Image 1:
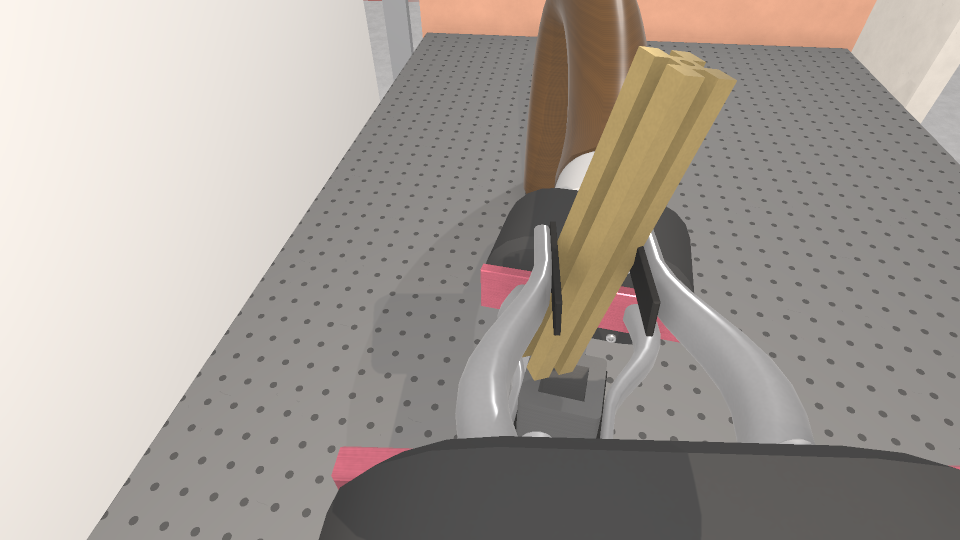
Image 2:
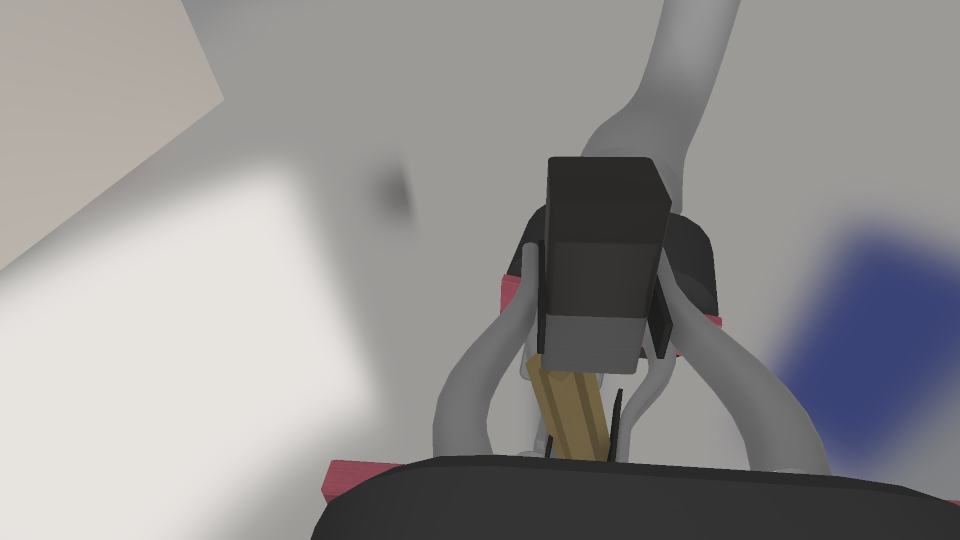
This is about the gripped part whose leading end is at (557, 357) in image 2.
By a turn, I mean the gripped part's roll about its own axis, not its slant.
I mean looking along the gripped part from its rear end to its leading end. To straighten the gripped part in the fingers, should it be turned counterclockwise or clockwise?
clockwise

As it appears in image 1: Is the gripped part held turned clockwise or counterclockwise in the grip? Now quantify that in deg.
28° counterclockwise

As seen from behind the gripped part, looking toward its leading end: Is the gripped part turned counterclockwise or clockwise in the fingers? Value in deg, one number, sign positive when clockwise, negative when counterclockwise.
-28

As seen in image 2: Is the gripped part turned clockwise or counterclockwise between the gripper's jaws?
clockwise
